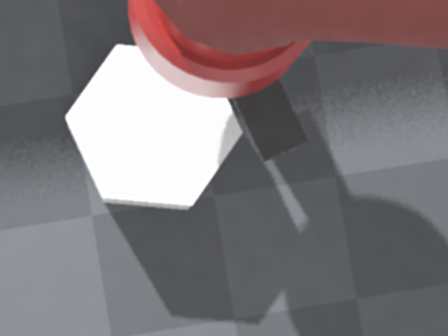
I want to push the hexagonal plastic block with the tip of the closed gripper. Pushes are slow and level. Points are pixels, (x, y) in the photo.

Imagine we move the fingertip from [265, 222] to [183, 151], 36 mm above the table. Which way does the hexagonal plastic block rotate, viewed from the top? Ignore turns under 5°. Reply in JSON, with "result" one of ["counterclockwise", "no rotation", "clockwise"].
{"result": "no rotation"}
